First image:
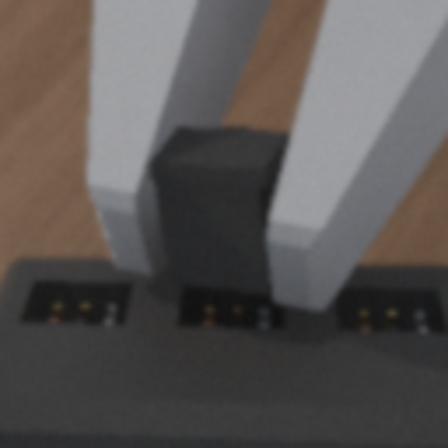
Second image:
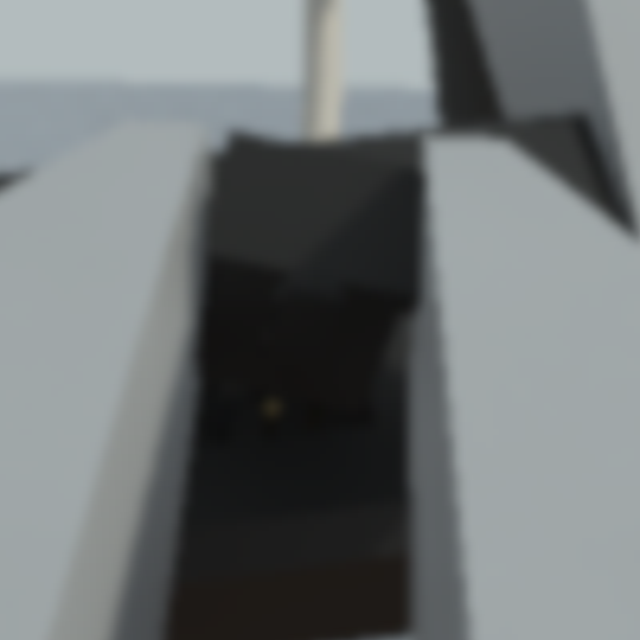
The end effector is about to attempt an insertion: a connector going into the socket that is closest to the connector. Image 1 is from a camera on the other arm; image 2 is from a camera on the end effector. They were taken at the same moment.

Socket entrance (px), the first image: (232, 305)
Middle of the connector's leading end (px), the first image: (232, 269)
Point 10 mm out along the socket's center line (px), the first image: (232, 223)
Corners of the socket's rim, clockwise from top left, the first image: (182, 283), (284, 285), (285, 329), (176, 326)
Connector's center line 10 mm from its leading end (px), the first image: (222, 185)
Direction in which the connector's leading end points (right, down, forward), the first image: [0.12, 0.89, 0.43]
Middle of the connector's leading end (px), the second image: (281, 338)
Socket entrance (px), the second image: (276, 373)
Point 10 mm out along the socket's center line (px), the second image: (288, 292)
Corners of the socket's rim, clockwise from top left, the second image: (180, 324), (348, 304), (376, 424), (201, 446)
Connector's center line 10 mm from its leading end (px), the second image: (310, 252)
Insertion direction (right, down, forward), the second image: [-0.04, 0.68, 0.73]
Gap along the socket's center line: 4.5 mm
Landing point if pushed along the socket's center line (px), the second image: (276, 373)
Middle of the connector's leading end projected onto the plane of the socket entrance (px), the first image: (232, 305)

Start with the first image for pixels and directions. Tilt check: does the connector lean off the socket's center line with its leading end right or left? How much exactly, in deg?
6° right

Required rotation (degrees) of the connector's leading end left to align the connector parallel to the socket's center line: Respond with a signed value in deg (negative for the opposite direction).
6

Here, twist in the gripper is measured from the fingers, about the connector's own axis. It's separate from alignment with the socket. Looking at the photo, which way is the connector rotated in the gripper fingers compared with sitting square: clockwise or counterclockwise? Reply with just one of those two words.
clockwise

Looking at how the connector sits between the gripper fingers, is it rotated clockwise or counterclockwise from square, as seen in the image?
Clockwise

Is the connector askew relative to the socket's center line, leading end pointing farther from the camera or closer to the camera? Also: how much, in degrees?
0°

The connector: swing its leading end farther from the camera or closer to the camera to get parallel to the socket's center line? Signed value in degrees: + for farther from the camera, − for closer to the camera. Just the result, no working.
0

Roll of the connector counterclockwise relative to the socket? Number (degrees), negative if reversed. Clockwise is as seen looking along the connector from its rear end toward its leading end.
-18

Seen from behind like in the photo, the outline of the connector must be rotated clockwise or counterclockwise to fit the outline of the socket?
counterclockwise

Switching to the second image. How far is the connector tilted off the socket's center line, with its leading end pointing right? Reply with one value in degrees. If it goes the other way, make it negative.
-6
